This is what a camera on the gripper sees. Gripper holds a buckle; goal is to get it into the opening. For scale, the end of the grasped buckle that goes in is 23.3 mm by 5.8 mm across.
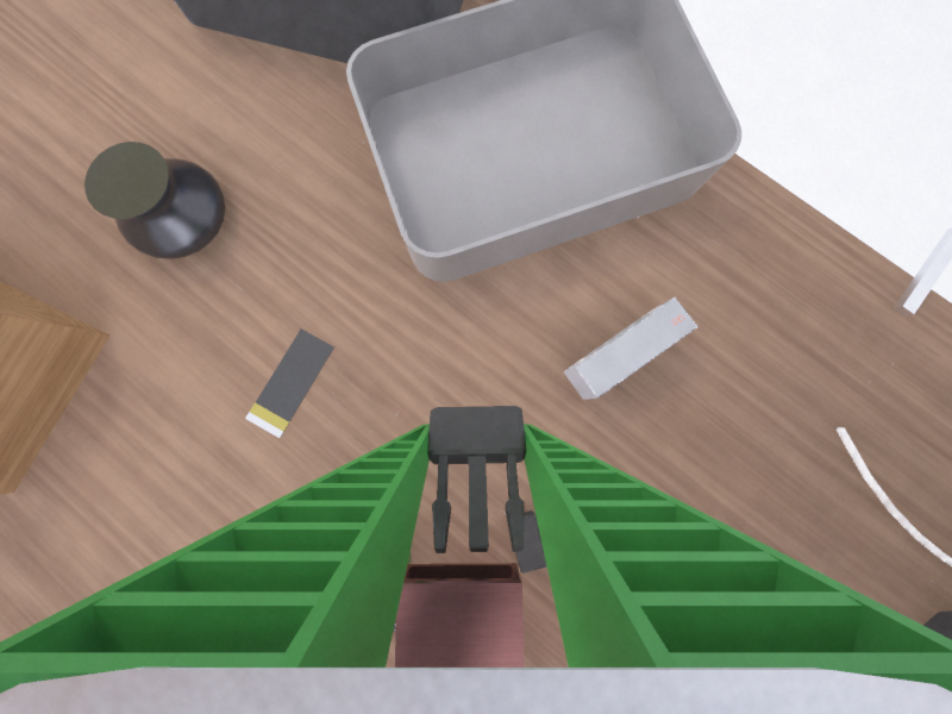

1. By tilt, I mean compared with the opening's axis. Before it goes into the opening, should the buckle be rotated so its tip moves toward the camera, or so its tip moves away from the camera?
It should be rotated so its tip moves away from the camera.
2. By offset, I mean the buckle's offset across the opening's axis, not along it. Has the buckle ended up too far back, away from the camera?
Yes
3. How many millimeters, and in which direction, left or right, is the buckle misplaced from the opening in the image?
4.4 mm, right
